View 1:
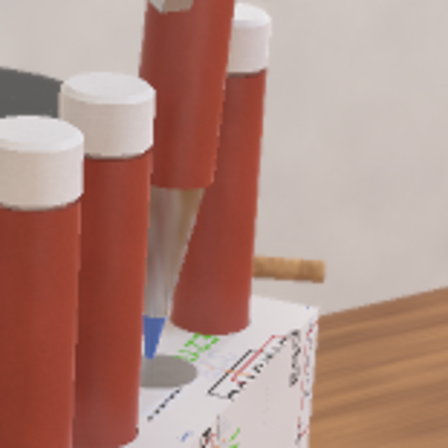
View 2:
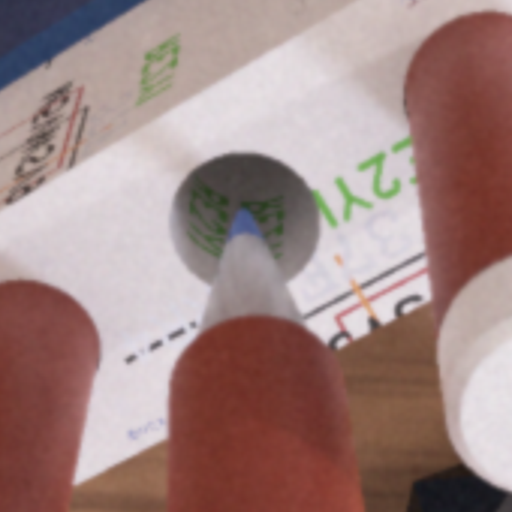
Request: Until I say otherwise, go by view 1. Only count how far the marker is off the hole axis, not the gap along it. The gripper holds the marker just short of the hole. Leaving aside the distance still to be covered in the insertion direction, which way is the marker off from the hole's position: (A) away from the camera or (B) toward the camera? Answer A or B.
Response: A

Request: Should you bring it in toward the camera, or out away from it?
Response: In toward the camera

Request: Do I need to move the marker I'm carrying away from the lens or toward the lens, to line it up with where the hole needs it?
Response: I need to move it toward the lens.

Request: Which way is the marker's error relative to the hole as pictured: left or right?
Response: Left

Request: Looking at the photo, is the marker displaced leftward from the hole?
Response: Yes

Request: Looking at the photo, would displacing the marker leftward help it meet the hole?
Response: No

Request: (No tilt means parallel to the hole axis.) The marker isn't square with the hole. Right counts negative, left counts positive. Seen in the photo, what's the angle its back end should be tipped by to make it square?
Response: 3°
